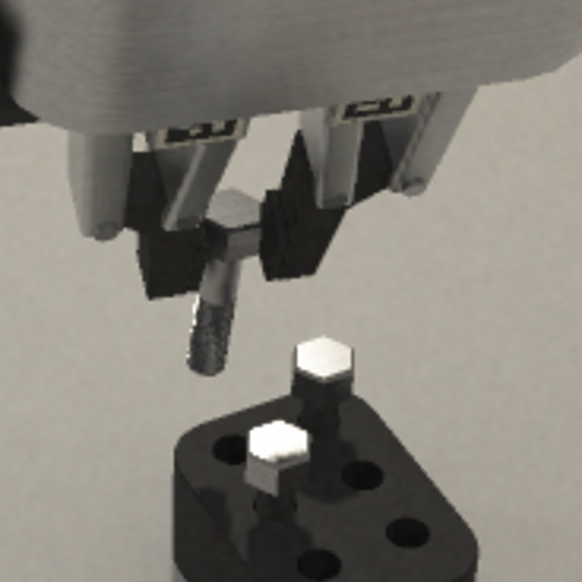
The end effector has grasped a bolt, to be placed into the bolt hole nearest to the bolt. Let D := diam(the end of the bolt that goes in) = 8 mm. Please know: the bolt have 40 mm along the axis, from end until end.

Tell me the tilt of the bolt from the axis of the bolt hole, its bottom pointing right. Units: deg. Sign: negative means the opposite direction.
-6
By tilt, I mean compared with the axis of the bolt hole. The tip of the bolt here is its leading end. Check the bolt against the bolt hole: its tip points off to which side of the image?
Left
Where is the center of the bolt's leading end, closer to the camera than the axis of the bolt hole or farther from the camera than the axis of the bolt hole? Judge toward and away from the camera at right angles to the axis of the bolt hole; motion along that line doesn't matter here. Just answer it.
farther
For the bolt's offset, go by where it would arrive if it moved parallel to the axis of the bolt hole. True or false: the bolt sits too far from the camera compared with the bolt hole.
True
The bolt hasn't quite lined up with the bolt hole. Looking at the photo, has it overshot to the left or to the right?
It has overshot to the left.
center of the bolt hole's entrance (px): [233, 449]
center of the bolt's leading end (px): [205, 364]
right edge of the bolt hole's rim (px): [255, 450]
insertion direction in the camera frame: [-0.02, 0.70, 0.71]
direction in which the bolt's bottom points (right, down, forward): [-0.12, 0.70, 0.71]
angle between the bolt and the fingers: 23°
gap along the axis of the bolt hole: 18.8 mm
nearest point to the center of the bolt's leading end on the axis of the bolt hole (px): [236, 381]
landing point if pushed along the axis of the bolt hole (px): [203, 432]
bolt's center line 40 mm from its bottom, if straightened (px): [210, 207]
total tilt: 6°
